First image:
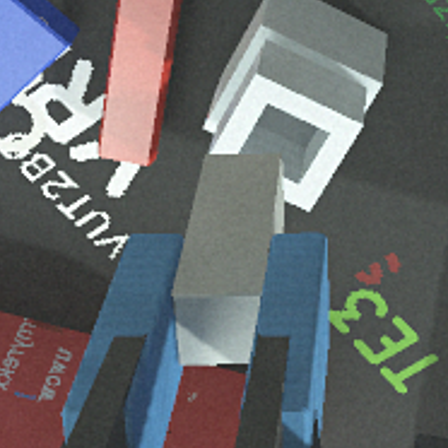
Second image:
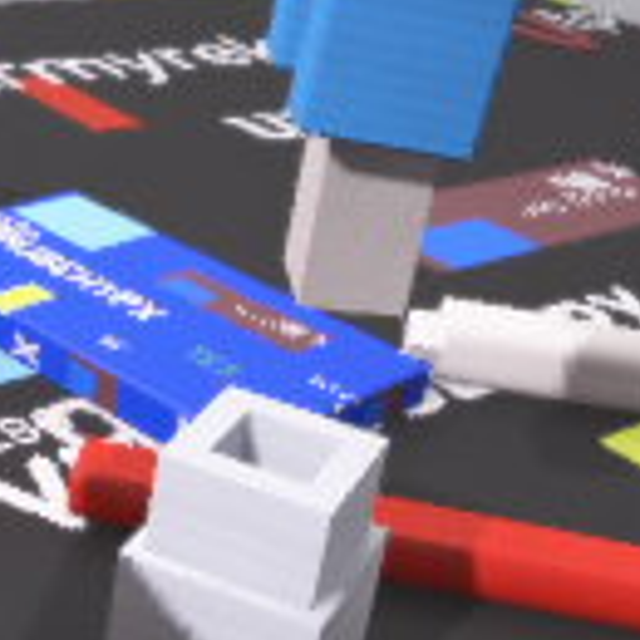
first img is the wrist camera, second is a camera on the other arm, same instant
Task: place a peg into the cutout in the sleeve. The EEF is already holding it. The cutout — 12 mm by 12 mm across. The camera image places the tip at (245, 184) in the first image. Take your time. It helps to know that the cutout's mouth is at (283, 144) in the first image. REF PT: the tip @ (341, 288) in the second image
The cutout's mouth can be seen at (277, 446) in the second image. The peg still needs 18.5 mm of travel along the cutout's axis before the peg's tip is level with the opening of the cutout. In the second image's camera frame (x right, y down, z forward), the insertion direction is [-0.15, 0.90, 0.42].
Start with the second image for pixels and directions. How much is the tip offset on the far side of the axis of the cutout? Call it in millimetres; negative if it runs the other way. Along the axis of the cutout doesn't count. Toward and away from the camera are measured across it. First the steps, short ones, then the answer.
The second image: tip at (341, 288), cutout at (277, 446)
The first image: tip at (245, 184), cutout at (283, 144)
Let g be the gap along the axis, d the offset away from the second image's camera, and s the offset to the right in the second image
s ≈ 3.6 mm
In the second image it looks 18.3 mm out along the axis: 0.88 g + 0.48 d - 0.01 s = 18.3
In the first image it looks -4.3 mm across the axis (right is positive): -1.0 d = -4.3
Solving: g = 18.5 mm, d = 4.3 mm
So: +4.3
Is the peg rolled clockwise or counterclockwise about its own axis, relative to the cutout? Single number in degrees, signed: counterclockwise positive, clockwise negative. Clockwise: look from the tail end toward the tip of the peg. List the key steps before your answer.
Across its tip, its midline runs from (289, 283) to (393, 294)
Matched to the cutout, that would run from (293, 272) to (391, 305)
So it's rolled about 28° counterclockwise
So: +28
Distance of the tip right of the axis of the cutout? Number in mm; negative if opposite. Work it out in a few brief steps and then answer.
Tip at (341, 288), cutout at (277, 446)
Gap along the axis ≈ 18.5 mm
Pushed straight in, it lands at (311, 434)
Its miss has a component of 31.4 px right
Scale that way ≈ 8.84 px/mm
Offset = 31.4 / 8.84 = 3.6 mm
So: +3.6
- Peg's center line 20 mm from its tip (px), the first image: (231, 267)
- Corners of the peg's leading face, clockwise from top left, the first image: (205, 153), (282, 152), (284, 215), (210, 216)
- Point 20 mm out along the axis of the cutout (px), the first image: (267, 214)
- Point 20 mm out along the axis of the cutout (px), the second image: (309, 284)
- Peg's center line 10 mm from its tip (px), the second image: (359, 206)
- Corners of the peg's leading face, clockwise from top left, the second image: (283, 260), (384, 270), (402, 319), (296, 308)
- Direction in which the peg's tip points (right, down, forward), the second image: [-0.15, 0.88, 0.46]
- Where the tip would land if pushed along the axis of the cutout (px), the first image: (262, 121)
